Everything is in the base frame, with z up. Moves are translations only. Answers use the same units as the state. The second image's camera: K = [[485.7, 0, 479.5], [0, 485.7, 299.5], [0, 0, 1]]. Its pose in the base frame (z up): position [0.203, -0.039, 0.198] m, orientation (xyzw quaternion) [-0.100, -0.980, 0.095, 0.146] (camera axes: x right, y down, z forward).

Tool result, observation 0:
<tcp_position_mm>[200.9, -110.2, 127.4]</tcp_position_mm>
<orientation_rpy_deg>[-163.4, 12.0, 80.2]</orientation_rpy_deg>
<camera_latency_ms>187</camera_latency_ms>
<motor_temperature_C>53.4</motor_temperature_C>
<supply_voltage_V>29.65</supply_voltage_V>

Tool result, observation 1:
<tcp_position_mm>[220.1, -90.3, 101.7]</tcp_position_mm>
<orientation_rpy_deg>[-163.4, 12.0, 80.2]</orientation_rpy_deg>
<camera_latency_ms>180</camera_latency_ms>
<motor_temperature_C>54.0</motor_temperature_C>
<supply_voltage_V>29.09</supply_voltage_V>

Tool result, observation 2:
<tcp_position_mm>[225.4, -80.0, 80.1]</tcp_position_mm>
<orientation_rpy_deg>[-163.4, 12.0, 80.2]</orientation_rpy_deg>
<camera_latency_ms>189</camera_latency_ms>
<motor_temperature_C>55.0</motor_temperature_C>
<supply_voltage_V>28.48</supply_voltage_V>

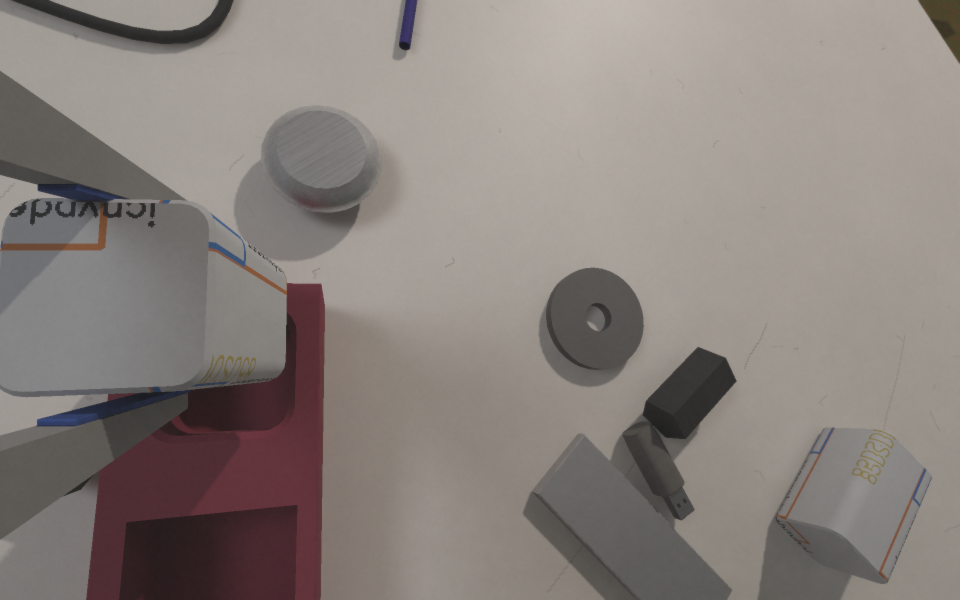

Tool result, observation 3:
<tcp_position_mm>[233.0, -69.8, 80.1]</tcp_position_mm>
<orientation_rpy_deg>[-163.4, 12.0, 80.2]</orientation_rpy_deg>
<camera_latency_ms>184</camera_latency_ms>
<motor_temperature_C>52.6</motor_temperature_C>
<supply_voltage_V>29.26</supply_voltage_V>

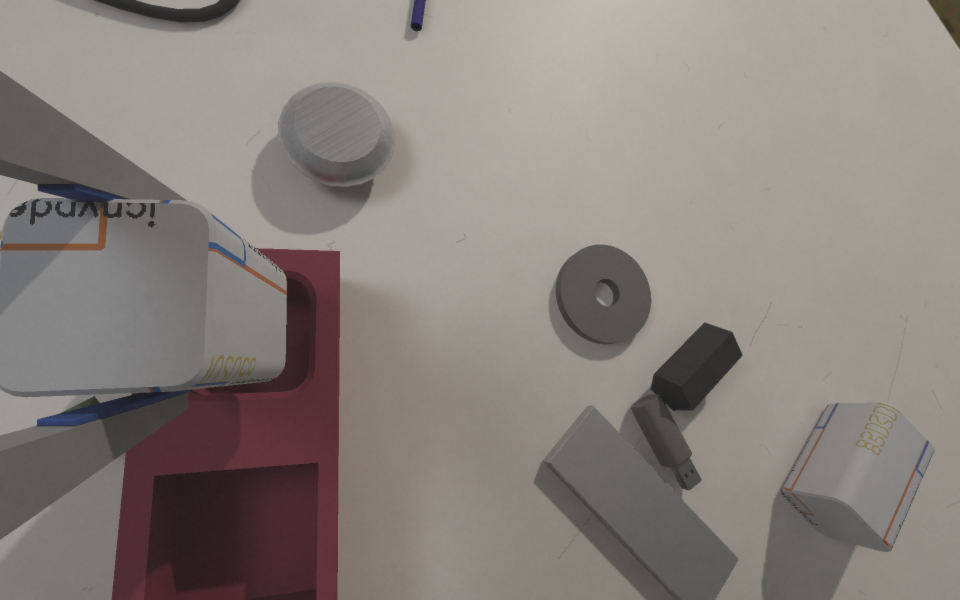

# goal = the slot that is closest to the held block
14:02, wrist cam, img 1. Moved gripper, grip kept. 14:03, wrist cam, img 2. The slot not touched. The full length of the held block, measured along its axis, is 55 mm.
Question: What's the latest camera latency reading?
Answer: 184 ms
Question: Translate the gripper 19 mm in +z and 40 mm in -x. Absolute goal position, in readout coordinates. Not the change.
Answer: [193.0, -69.8, 99.1]
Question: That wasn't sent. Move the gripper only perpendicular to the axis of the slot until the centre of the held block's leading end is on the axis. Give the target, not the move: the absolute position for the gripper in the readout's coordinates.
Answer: [229.8, -68.4, 80.1]
